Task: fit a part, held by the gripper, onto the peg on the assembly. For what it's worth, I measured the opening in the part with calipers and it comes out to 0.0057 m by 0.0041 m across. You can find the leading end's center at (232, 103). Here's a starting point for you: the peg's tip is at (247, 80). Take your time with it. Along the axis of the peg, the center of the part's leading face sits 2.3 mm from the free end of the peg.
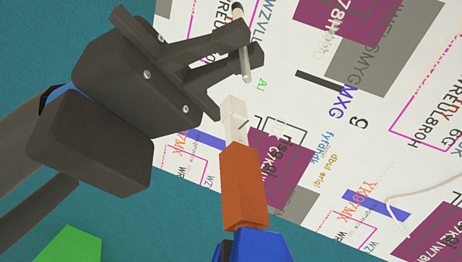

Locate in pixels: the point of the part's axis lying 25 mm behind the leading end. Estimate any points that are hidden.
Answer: (237, 142)
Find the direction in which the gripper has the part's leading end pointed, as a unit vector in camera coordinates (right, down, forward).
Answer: [-0.07, -0.76, 0.64]
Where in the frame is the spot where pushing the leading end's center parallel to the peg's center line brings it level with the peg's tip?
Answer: (232, 99)
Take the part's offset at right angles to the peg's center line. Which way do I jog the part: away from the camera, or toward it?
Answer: toward
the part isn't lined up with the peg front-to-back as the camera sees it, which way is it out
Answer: back, away from the camera
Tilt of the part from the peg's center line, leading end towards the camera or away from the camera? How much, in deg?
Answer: 0.3° away
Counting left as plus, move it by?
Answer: -8.4 mm
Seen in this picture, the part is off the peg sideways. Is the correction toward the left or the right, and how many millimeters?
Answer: Toward the right, 8.4 mm
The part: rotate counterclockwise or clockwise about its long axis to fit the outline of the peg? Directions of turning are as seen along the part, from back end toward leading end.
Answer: Clockwise
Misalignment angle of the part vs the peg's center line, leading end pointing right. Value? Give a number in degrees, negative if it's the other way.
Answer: -1.2
